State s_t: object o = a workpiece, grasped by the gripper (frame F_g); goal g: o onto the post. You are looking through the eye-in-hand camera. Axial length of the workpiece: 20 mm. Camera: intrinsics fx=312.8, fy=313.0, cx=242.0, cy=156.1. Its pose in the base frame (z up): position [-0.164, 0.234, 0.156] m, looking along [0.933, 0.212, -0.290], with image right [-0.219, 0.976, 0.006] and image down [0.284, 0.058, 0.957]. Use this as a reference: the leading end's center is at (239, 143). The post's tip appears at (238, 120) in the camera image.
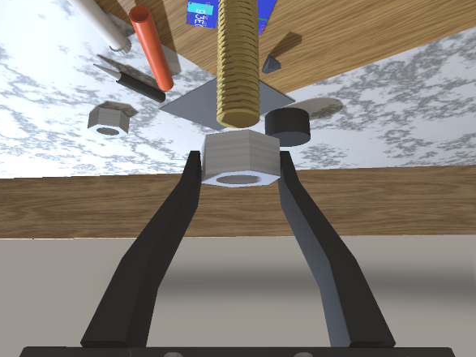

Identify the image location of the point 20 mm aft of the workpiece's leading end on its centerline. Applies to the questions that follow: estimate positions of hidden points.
(239, 179)
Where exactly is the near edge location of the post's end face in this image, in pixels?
(238, 111)
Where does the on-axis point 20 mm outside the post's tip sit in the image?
(238, 156)
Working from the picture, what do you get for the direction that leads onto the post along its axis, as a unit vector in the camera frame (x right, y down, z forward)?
[-0.01, -0.96, 0.29]
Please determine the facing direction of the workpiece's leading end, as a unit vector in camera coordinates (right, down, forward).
[-0.02, -0.96, 0.27]
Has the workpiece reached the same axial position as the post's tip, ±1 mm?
No
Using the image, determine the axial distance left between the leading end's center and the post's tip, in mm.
10 mm
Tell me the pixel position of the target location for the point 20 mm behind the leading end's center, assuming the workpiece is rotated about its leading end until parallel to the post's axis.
(239, 179)
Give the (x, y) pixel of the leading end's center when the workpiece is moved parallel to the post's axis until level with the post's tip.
(239, 125)
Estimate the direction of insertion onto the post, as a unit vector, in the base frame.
[0.00, 0.00, -1.00]
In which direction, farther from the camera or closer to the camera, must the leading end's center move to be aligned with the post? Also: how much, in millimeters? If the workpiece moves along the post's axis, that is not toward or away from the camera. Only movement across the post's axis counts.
Closer, 7 mm
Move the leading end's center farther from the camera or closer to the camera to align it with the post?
Closer
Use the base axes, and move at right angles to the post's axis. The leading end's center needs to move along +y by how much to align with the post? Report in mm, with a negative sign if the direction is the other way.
-2
